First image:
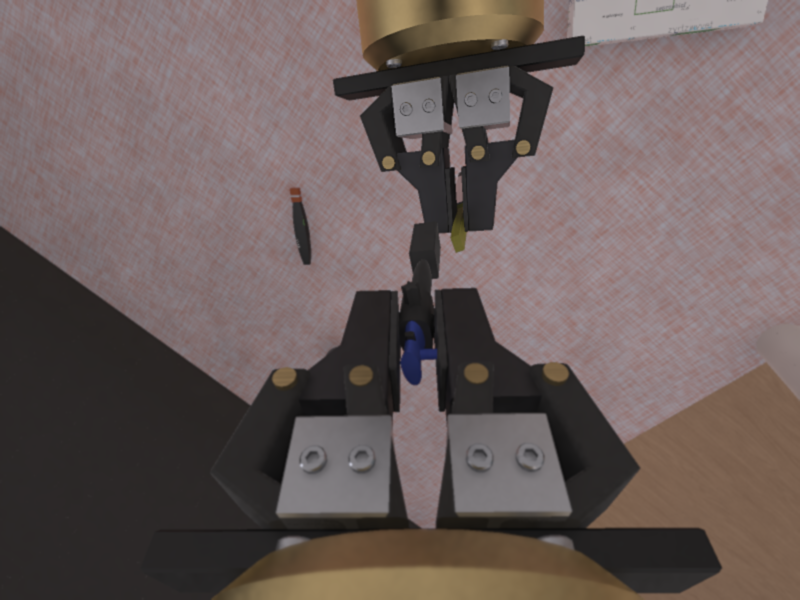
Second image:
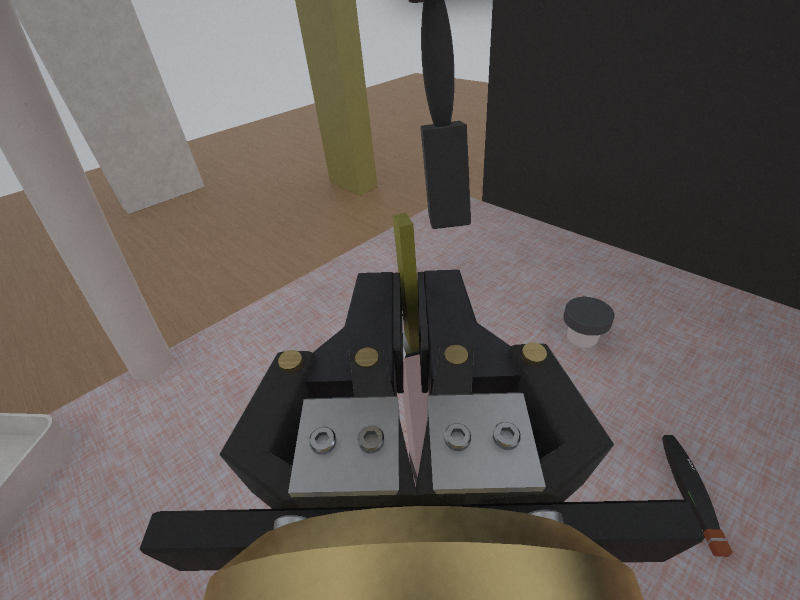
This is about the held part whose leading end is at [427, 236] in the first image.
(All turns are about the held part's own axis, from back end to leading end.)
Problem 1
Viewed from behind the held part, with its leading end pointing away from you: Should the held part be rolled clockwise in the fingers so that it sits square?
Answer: yes
